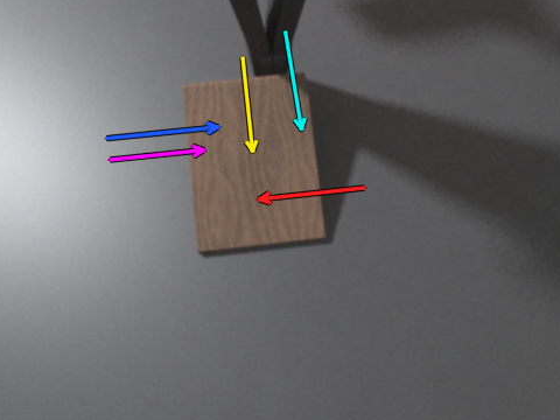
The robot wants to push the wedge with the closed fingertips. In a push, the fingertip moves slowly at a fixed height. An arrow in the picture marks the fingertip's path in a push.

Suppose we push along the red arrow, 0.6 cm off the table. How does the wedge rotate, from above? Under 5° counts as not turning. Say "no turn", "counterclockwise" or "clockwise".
clockwise
